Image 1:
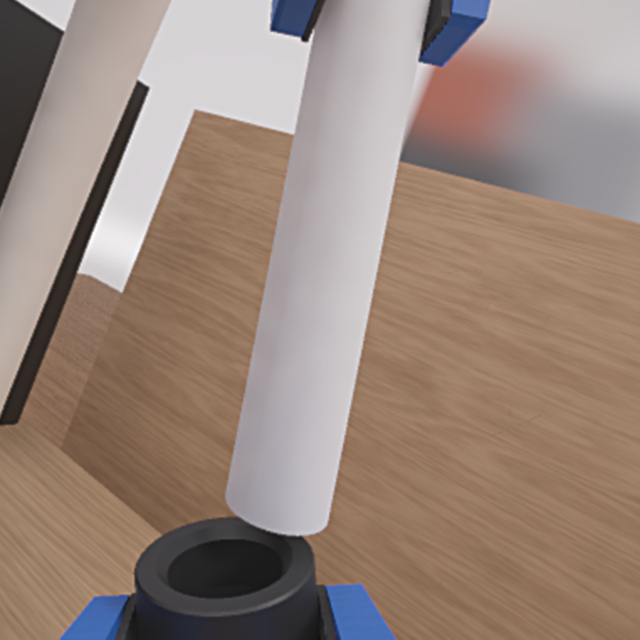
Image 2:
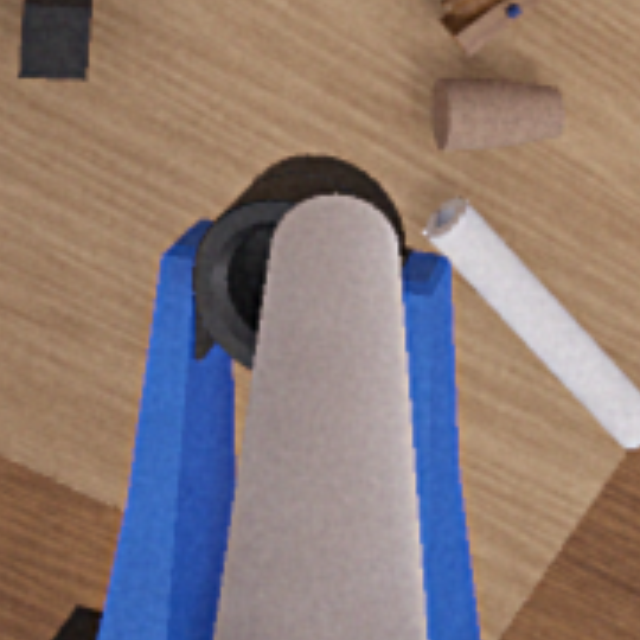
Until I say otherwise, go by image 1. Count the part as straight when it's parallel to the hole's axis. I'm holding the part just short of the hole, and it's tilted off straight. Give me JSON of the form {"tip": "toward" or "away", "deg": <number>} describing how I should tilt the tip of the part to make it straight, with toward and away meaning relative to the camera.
{"tip": "toward", "deg": 3}
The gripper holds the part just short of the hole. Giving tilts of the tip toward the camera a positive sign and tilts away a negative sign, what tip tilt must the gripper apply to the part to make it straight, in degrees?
+3°
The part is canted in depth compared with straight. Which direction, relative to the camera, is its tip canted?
Away from the camera
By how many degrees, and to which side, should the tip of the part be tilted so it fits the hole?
15° to the right
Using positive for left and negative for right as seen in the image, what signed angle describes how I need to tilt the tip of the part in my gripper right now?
-15°
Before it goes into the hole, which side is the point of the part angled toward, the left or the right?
It's angled toward the left.
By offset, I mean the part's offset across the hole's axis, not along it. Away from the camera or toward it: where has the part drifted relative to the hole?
Away from it
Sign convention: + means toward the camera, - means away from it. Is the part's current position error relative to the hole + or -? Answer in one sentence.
The error is -.
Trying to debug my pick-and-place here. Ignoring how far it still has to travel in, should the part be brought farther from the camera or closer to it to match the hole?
Closer
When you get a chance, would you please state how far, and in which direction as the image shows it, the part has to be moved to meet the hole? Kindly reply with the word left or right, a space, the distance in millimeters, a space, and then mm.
left 10.4 mm
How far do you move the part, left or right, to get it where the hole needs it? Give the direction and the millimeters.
10.4 mm left
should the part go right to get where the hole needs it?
no
